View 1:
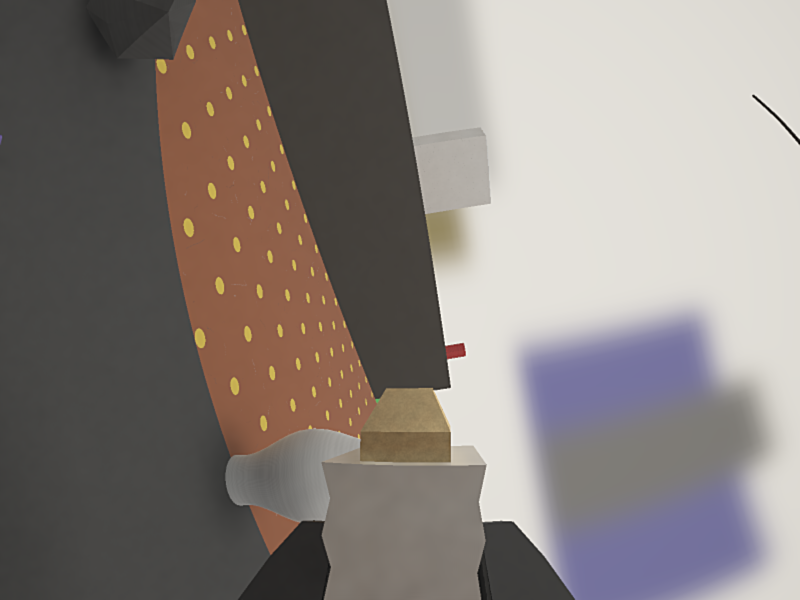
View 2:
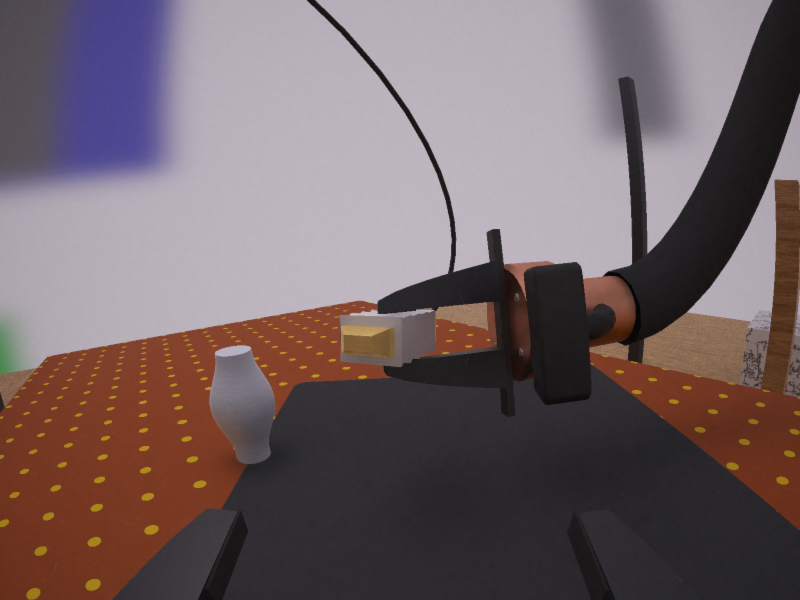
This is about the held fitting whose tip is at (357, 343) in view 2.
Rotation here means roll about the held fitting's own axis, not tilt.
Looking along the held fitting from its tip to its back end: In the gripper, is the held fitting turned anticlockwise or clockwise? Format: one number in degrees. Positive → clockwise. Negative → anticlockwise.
6
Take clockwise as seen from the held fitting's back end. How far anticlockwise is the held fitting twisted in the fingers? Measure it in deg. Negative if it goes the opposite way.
6
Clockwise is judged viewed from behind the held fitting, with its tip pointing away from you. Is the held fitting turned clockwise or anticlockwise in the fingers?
Anticlockwise
